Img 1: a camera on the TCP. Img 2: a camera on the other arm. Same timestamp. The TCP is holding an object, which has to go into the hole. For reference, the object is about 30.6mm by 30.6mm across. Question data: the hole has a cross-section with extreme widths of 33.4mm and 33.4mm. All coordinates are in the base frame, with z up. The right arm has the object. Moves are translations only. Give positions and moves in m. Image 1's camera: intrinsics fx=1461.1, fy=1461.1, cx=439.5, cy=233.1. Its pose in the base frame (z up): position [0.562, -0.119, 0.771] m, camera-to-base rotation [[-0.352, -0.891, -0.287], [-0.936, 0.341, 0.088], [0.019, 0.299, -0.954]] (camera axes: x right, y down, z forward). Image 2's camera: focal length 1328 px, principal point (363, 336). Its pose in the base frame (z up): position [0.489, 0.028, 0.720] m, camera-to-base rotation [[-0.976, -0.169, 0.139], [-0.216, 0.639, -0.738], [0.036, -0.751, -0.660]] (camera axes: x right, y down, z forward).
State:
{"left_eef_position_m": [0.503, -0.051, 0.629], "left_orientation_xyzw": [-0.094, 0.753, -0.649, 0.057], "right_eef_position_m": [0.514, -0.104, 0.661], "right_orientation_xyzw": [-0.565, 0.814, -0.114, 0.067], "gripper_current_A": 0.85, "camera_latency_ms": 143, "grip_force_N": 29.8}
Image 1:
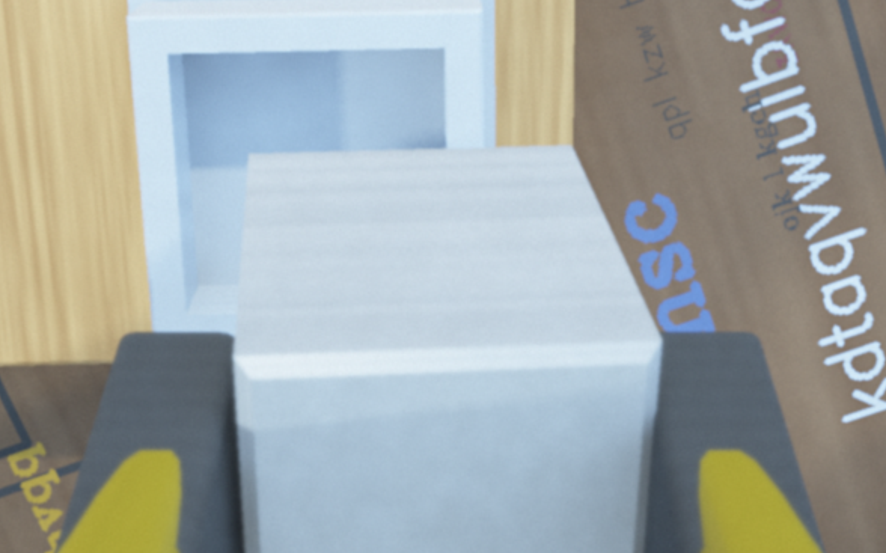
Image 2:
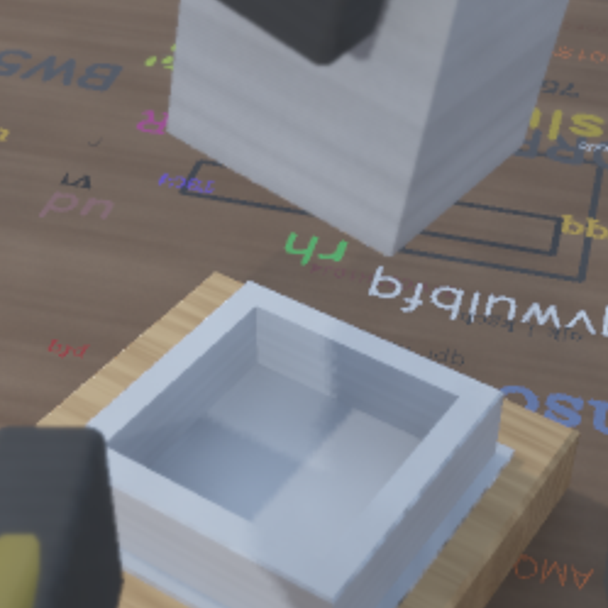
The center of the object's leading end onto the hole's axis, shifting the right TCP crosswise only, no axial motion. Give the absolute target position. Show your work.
Now at [0.514, -0.104, 0.661]
Move by [0.005, 0.011, 0.000]
x: 0.514 + 0.005 = 0.519
y: -0.104 + 0.011 = -0.093
z: 0.661 + 0.000 = 0.661
Final answer: [0.519, -0.093, 0.661]
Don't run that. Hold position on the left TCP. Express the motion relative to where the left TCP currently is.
[0.000, 0.000, 0.000]
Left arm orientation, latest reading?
[-0.094, 0.753, -0.649, 0.057]
